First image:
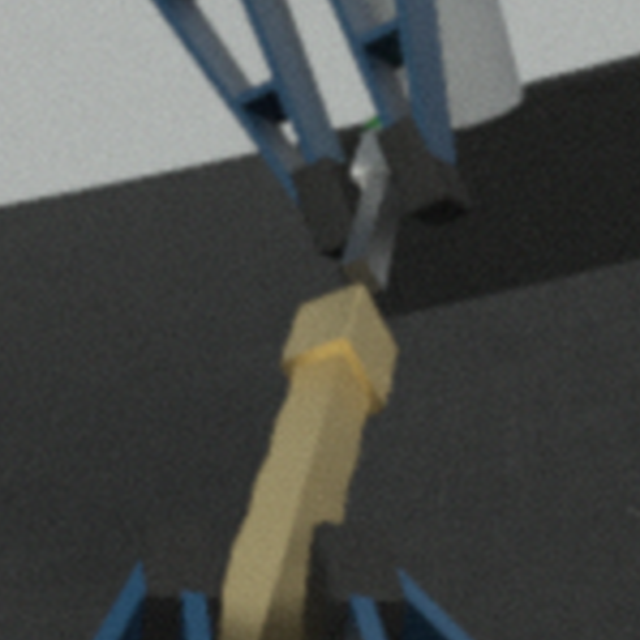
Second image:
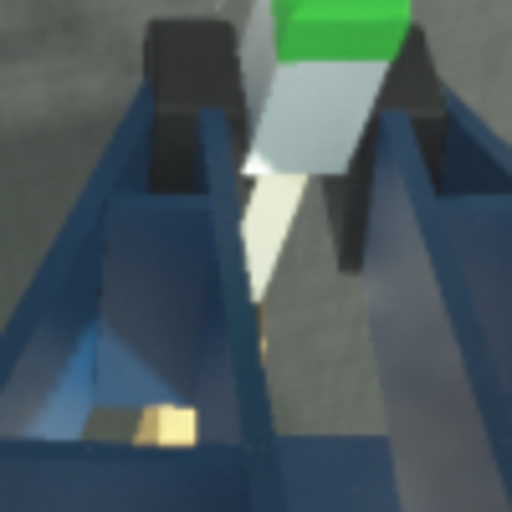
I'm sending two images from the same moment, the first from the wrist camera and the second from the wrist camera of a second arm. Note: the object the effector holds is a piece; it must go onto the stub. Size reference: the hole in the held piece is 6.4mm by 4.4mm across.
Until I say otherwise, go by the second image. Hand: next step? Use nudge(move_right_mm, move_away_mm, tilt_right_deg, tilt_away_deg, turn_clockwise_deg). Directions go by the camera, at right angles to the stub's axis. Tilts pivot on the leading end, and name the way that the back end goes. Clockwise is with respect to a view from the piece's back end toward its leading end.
nudge(-0.1, 0.0, 0, 0, 0)

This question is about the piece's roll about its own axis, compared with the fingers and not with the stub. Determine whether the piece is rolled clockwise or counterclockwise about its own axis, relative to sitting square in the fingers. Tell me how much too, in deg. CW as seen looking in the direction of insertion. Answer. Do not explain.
32° counterclockwise
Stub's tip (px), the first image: (362, 278)
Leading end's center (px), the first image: (348, 328)
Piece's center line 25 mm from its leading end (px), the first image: (323, 419)
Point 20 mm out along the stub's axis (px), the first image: (345, 340)
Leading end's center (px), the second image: (217, 329)
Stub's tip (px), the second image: (236, 272)
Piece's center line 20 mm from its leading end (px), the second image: (194, 387)
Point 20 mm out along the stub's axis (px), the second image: (212, 340)
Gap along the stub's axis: 17 mm
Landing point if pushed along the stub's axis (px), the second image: (237, 272)
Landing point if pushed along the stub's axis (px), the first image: (362, 277)
